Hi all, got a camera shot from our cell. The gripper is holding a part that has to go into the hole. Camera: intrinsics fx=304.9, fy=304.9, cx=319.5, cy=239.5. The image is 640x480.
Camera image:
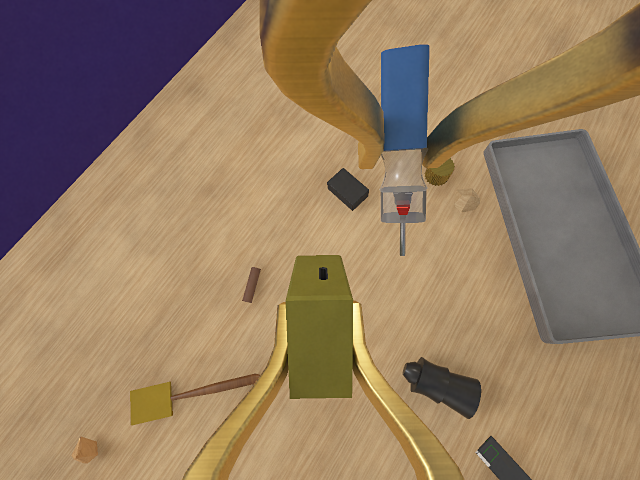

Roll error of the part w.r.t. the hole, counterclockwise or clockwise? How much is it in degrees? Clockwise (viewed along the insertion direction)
Clockwise, 15 deg
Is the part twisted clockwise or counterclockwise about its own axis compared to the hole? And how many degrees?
Clockwise, 15 deg
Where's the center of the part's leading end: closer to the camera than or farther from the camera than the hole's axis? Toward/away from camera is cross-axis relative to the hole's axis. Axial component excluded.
Farther
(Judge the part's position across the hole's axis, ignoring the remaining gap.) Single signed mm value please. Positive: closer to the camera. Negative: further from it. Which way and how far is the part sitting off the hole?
-7
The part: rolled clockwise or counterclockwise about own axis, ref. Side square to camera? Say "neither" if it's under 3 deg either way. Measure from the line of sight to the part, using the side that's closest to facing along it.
neither
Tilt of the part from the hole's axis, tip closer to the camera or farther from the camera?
Farther
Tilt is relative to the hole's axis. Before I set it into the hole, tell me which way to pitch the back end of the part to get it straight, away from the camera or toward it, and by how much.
Away from the camera by 2°
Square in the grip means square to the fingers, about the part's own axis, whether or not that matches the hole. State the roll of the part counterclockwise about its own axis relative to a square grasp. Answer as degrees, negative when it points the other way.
-15
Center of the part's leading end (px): (402, 251)
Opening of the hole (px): (323, 273)
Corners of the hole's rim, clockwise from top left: (320, 267), (325, 267), (326, 279), (320, 279)
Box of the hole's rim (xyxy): [320, 267, 326, 279]
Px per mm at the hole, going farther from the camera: 0.9
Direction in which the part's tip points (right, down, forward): [0.06, 0.97, 0.25]
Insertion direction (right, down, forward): [0.01, 0.97, 0.23]
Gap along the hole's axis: 8 mm
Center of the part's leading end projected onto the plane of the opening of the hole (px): (401, 270)
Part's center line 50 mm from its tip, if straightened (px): (409, 113)
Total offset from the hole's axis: 31 mm
